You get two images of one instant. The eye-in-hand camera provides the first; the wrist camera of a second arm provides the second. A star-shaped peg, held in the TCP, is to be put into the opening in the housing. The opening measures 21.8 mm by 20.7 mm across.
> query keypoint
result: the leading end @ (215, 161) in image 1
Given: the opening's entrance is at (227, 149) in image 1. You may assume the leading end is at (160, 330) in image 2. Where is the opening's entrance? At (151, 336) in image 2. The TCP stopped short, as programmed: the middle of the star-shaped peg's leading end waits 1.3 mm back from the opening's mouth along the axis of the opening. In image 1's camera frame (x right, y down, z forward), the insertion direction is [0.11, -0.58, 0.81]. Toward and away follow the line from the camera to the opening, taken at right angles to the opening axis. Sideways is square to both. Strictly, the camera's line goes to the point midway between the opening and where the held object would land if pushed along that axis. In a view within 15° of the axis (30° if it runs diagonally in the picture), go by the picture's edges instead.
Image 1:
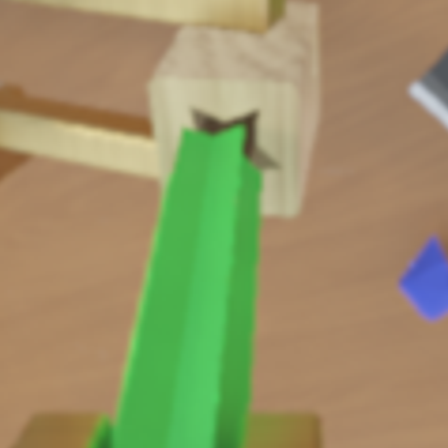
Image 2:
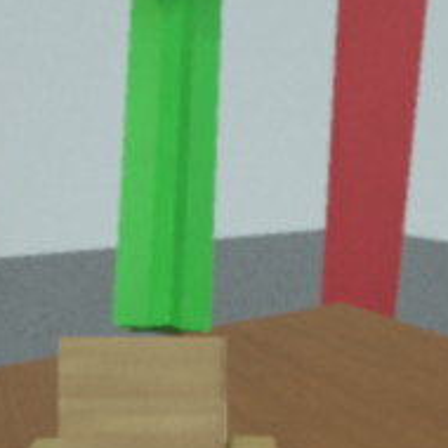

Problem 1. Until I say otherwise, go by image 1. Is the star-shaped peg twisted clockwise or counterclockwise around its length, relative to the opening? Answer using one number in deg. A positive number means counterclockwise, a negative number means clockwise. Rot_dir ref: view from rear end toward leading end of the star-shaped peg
-1

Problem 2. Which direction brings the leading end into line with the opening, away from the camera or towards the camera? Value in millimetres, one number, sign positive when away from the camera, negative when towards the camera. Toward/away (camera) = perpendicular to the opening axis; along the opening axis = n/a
-2.6

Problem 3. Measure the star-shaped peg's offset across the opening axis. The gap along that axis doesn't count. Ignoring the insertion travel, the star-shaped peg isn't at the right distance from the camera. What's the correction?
Bring it closer to the camera.
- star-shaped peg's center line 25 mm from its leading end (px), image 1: (204, 238)
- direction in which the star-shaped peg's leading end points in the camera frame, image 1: [-0.01, -0.61, 0.79]
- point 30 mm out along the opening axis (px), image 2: (151, 187)
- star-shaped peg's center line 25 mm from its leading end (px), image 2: (165, 207)
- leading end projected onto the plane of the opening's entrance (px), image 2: (160, 336)
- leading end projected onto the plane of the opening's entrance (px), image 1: (216, 157)
